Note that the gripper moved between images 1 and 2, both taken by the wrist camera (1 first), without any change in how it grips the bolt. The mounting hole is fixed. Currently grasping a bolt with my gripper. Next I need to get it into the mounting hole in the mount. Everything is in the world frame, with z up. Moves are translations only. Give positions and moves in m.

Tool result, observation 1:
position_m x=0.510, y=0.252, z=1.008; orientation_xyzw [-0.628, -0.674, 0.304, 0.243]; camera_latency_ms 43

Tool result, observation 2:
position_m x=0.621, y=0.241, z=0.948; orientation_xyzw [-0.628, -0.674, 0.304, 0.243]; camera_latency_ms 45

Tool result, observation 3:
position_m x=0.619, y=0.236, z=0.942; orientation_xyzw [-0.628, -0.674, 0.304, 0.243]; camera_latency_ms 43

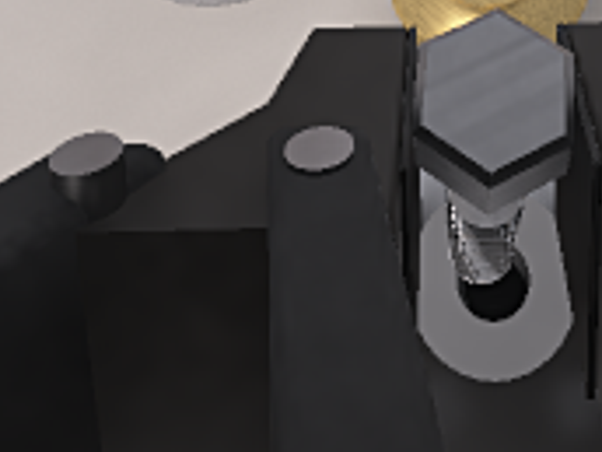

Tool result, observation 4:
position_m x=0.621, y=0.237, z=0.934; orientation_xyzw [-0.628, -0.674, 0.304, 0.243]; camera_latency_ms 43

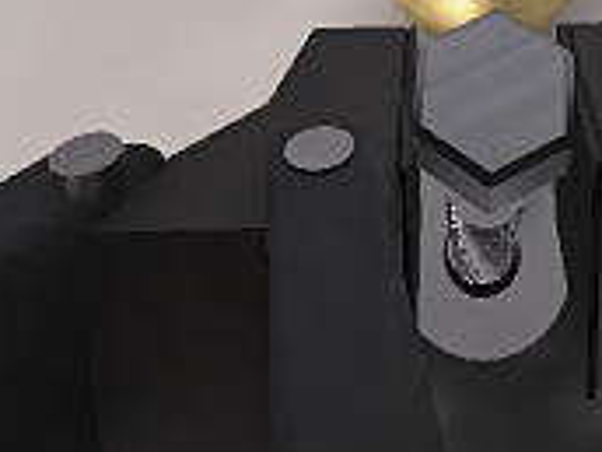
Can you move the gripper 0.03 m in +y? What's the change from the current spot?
x=0.000, y=0.030, z=0.000
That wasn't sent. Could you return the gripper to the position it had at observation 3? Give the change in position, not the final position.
x=-0.002, y=-0.001, z=0.008
